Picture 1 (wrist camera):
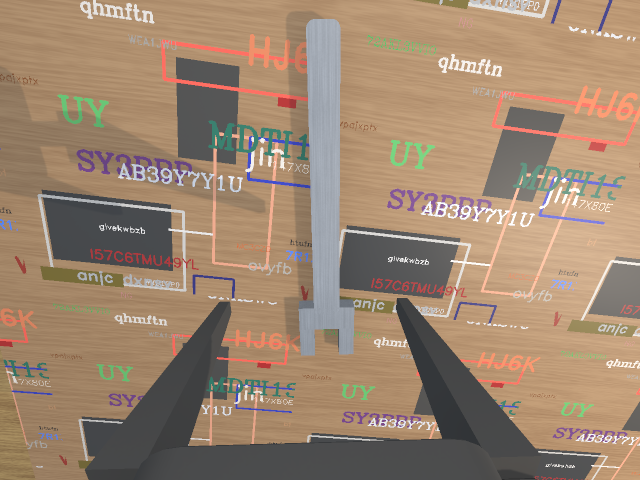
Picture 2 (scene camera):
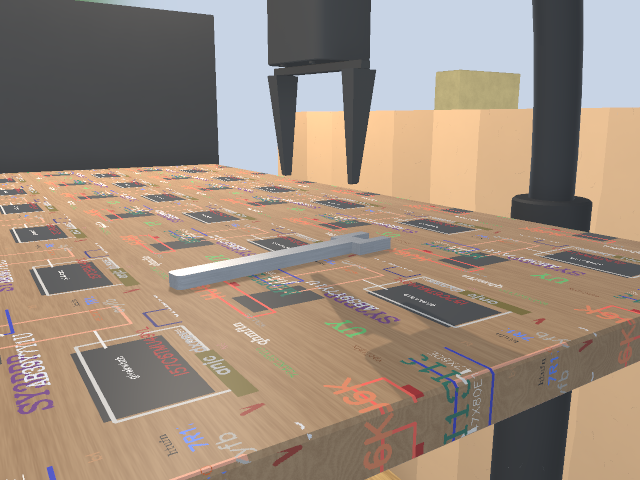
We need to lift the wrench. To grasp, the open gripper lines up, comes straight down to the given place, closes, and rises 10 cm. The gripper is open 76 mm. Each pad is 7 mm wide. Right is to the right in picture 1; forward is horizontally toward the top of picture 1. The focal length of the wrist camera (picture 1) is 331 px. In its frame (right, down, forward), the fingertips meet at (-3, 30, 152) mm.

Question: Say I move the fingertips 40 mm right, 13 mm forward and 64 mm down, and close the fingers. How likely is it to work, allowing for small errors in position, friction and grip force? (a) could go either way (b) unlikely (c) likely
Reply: b

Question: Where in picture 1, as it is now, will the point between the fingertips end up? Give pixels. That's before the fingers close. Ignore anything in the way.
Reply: (376, 230)

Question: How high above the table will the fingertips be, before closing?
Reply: 2 mm

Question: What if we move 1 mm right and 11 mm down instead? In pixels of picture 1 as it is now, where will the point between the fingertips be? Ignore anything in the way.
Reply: (315, 292)

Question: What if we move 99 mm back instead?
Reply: (315, 454)
